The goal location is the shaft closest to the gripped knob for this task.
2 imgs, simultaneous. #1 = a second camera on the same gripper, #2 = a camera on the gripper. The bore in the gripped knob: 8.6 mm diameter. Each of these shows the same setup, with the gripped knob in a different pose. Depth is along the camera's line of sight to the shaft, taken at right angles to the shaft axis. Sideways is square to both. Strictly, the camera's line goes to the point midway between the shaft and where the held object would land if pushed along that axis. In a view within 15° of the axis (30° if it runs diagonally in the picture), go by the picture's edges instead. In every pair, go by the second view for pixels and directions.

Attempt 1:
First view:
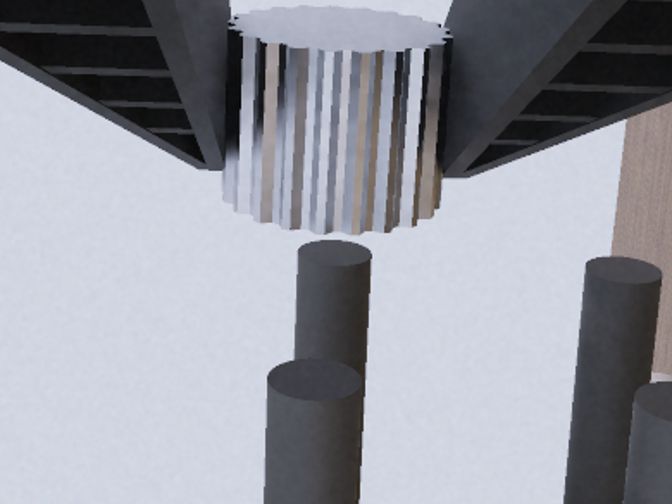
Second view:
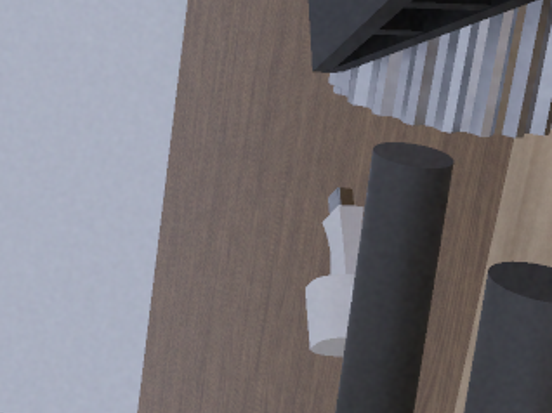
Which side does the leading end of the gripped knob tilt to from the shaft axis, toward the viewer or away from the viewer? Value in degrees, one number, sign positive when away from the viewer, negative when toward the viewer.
0.9
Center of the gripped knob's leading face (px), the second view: (444,98)
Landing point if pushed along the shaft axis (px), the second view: (432,177)

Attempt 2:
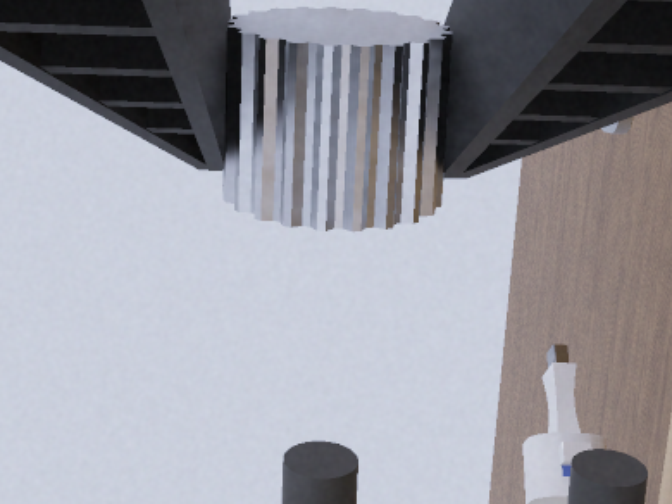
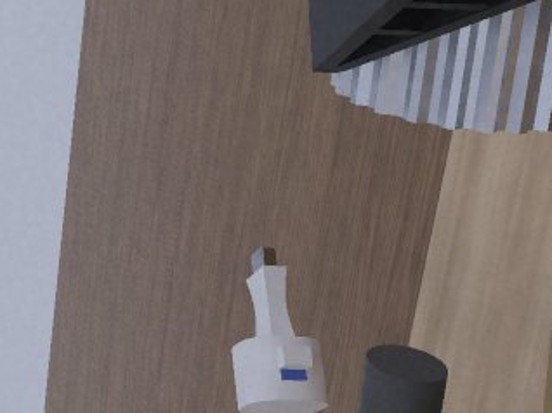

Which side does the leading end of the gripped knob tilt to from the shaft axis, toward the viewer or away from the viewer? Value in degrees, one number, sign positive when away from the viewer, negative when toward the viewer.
0.0
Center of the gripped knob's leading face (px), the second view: (447,97)
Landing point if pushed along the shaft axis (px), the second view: (406,362)

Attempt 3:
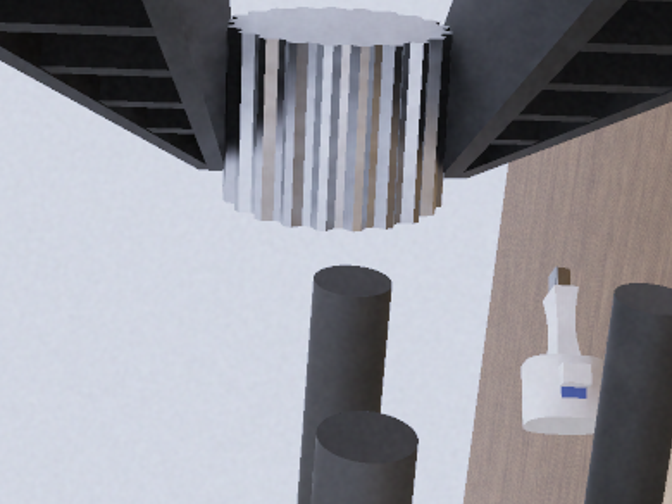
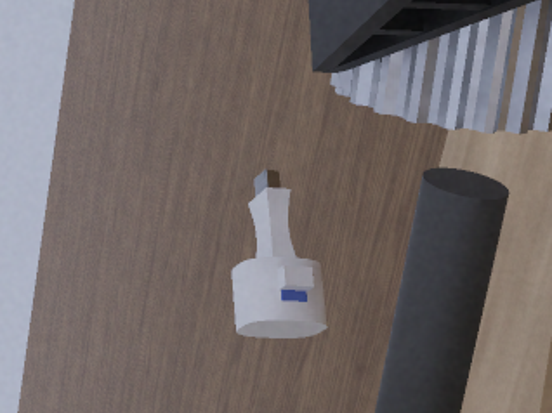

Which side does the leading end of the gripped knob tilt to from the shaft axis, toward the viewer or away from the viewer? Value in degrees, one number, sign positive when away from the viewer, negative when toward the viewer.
-0.8
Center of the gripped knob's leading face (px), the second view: (447,97)
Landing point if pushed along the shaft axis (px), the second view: (431,175)

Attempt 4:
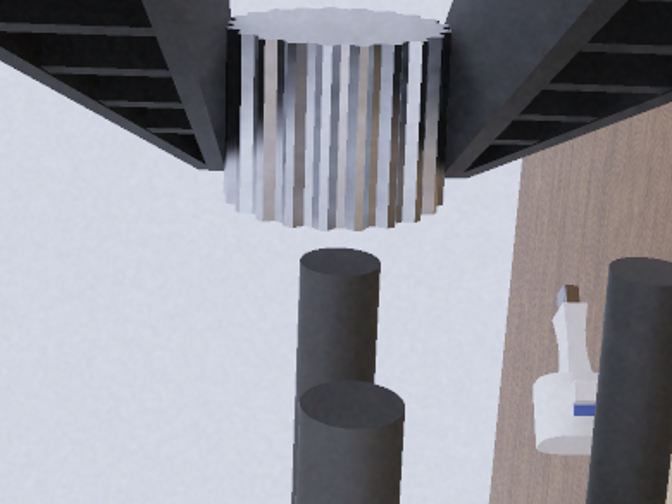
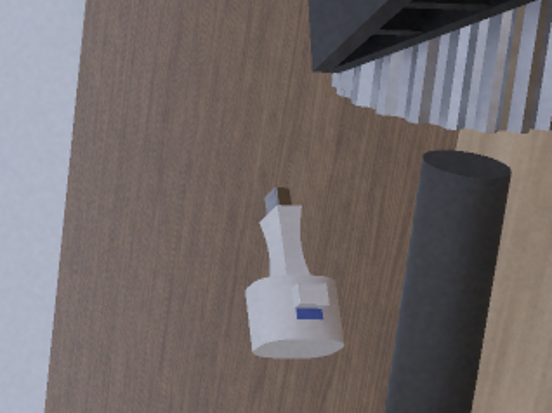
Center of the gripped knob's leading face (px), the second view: (448,97)
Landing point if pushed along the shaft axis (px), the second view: (440,150)

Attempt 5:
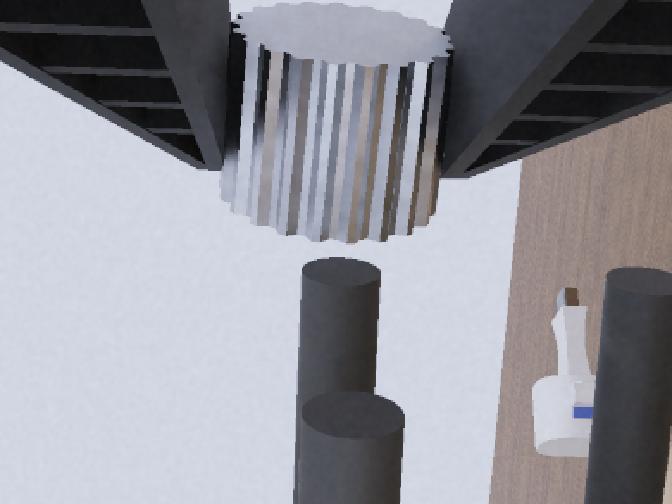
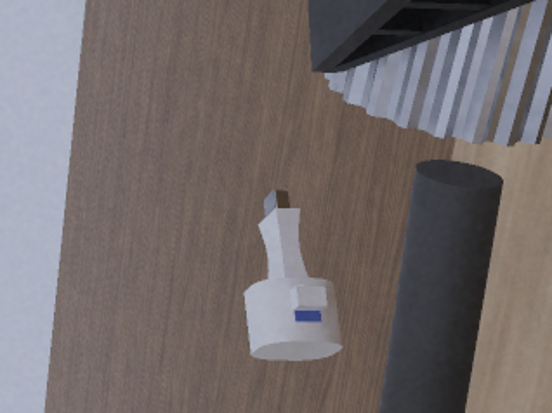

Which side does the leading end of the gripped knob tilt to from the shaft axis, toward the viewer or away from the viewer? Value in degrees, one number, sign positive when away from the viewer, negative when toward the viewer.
3.6
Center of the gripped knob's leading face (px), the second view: (438,98)
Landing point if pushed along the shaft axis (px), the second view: (429,162)

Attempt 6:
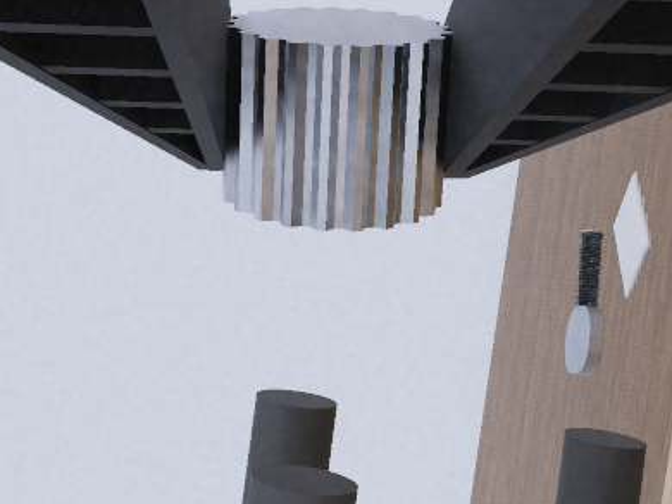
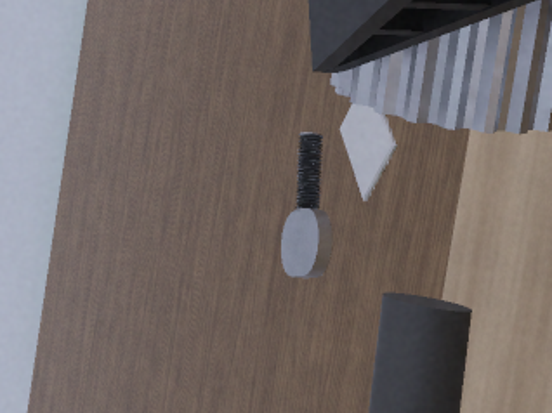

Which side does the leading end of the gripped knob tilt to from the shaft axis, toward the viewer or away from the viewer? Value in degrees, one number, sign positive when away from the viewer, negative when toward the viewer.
16.3
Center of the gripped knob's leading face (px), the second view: (447,97)
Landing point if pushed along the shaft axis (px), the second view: (423,297)
